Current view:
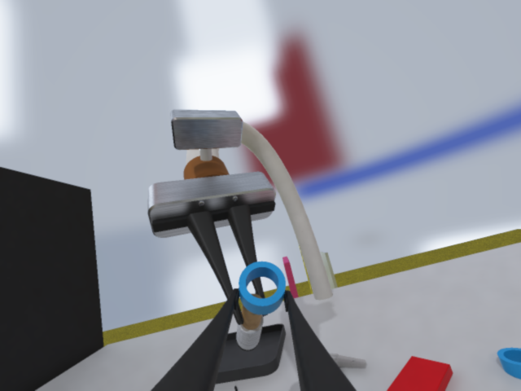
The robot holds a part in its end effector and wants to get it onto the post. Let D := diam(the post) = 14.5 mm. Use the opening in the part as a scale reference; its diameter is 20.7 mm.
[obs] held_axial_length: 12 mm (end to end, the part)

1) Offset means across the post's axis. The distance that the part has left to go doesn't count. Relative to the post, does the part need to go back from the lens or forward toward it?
Forward toward the lens, 2.7 mm.

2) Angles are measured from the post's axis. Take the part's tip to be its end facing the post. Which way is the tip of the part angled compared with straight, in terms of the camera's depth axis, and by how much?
Away from the camera, 4°

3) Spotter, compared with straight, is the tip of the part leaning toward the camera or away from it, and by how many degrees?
Away from the camera, 4°

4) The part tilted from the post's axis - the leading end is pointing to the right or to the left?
Right

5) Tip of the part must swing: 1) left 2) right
1

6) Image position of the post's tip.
(253, 303)

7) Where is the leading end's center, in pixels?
(261, 291)

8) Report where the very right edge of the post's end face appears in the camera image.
(263, 305)

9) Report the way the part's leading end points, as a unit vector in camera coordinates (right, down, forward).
[-0.03, 0.77, 0.64]

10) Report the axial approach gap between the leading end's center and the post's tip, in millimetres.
12.0 mm

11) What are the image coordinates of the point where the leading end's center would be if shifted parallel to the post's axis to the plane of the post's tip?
(260, 301)

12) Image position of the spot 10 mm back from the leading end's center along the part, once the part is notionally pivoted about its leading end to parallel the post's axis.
(263, 282)

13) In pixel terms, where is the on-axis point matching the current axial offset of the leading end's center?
(254, 294)

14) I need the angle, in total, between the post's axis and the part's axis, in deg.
6°
